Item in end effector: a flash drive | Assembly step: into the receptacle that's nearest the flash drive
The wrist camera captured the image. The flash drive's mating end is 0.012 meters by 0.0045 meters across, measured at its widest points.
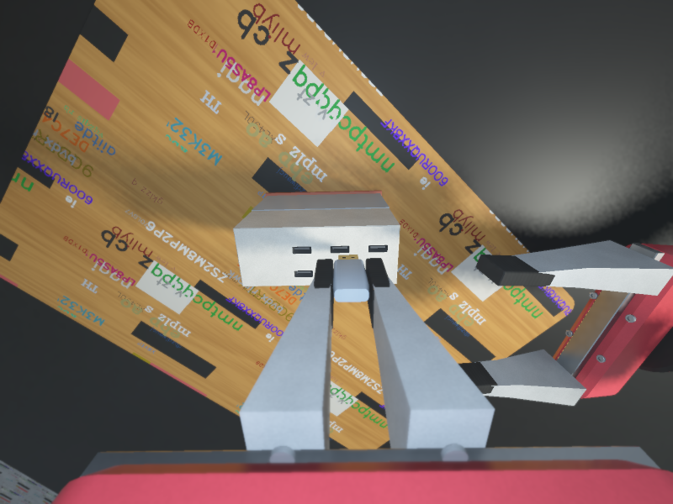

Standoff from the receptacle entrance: 10.4 mm
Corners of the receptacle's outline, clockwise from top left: (330, 246), (349, 245), (349, 252), (330, 253)
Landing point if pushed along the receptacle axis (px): (347, 251)
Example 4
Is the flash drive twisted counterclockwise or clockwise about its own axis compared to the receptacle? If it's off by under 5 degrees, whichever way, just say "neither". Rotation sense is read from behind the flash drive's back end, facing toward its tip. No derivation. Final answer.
neither
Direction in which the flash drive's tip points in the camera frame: [0.01, -0.31, 0.95]
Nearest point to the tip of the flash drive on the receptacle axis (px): (340, 255)
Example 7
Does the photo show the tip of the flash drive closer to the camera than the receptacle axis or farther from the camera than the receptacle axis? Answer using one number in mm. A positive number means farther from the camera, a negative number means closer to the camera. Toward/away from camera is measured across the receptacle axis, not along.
1.8
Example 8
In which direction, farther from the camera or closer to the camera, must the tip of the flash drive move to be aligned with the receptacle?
Closer
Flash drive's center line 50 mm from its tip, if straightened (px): (351, 300)
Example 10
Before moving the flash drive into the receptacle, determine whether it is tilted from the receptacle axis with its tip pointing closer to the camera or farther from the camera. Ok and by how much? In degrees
Farther, 4 degrees
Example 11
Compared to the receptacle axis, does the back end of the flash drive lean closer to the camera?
Yes
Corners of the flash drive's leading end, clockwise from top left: (338, 254), (357, 254), (357, 261), (338, 261)
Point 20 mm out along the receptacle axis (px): (340, 262)
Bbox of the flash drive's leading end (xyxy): [338, 254, 357, 261]
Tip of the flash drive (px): (348, 258)
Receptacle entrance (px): (339, 249)
